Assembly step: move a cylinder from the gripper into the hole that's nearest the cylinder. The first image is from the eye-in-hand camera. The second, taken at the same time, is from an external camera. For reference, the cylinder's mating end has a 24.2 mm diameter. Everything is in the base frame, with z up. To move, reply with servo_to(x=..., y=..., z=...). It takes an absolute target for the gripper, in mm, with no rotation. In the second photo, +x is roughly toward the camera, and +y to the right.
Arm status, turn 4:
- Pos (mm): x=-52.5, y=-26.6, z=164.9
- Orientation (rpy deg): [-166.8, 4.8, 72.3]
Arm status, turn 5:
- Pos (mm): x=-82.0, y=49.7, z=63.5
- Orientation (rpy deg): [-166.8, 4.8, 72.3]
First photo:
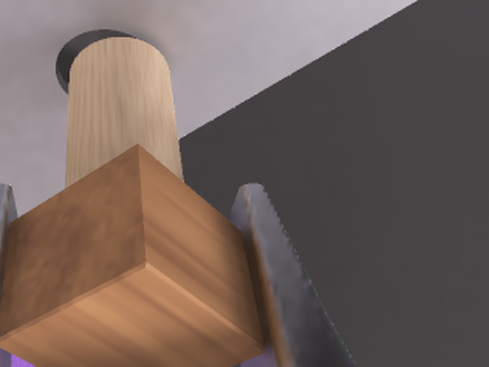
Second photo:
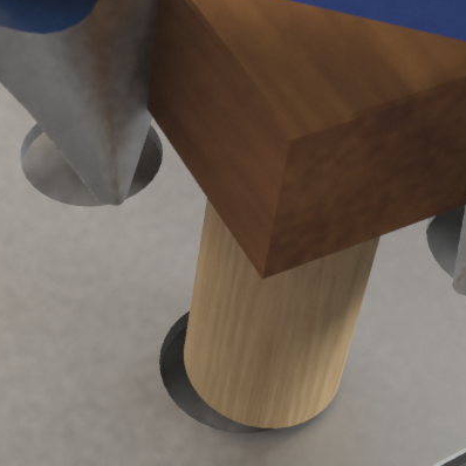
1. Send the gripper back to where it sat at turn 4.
servo_to(x=-52.5, y=-26.6, z=164.9)
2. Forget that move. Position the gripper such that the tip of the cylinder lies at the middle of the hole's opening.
servo_to(x=-83.0, y=46.6, z=61.5)
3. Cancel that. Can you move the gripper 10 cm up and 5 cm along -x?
servo_to(x=-132.0, y=49.7, z=163.5)
